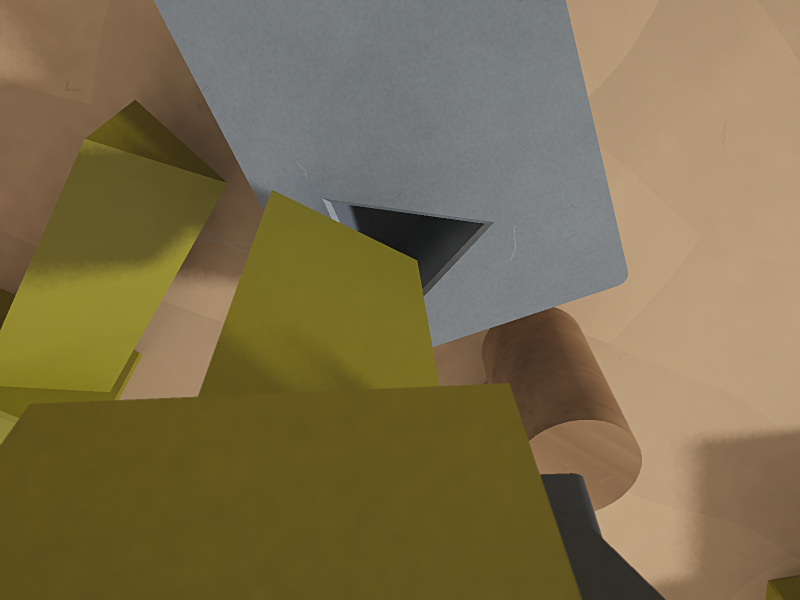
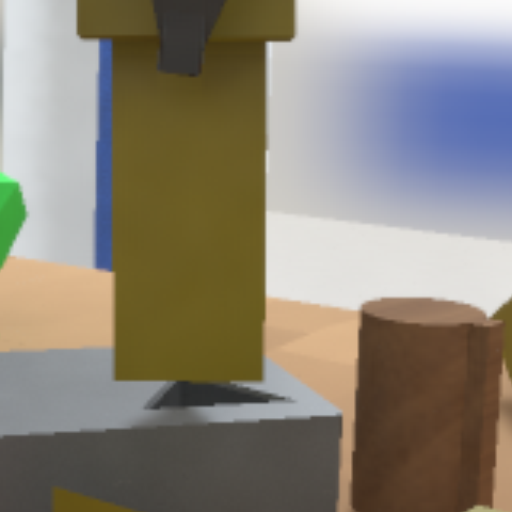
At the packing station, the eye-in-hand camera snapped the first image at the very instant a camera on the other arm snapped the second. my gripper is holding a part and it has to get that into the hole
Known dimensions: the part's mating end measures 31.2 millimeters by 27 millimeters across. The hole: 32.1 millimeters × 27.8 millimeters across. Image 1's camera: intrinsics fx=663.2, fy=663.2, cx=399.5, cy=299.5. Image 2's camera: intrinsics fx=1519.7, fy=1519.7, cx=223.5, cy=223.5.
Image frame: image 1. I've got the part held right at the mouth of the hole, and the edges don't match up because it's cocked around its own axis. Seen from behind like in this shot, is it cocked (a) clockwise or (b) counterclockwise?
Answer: a
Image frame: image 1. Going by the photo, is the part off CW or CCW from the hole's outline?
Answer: It's off 20° CW.
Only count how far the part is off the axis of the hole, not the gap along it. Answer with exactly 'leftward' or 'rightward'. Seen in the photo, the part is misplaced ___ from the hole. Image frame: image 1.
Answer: leftward
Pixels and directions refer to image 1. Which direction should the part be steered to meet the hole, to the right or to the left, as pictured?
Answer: It should be steered to the right.
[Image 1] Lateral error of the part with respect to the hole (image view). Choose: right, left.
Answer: Left
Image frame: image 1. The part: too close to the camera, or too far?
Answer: Too close
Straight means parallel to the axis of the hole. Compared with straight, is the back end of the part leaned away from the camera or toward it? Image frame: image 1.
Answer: Toward the camera
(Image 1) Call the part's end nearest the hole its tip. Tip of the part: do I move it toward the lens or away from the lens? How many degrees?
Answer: Toward the lens, 2°
